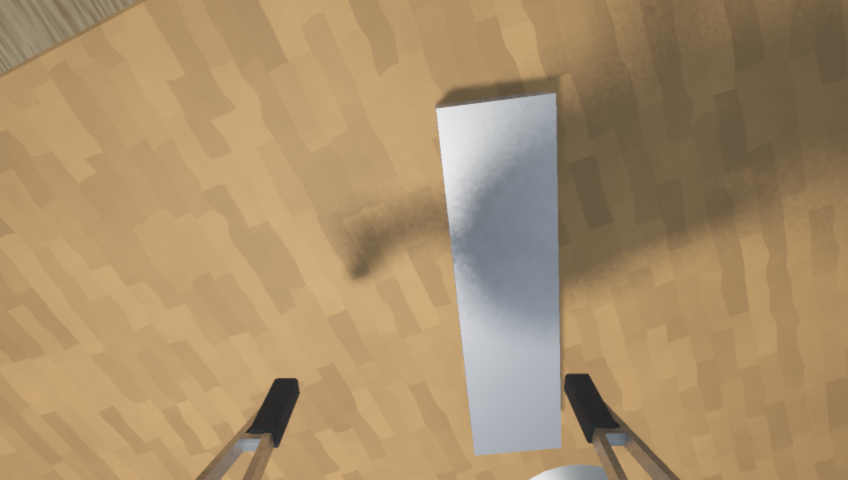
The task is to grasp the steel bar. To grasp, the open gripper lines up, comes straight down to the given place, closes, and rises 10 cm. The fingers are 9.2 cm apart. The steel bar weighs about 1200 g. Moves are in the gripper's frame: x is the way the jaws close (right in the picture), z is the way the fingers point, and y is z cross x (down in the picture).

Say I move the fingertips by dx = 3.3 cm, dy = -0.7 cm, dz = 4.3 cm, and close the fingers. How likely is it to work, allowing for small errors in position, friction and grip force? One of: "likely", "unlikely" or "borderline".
borderline
